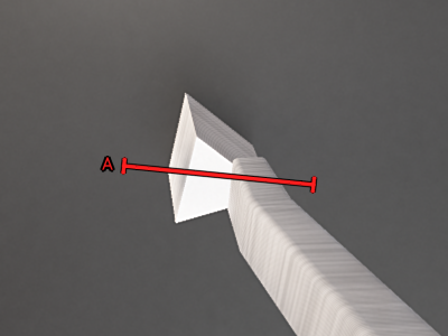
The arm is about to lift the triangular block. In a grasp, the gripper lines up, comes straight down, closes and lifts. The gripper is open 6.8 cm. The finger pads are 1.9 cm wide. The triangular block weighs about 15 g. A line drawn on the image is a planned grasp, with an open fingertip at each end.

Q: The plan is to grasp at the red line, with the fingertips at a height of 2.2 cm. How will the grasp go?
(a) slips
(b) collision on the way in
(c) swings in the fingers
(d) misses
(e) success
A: e
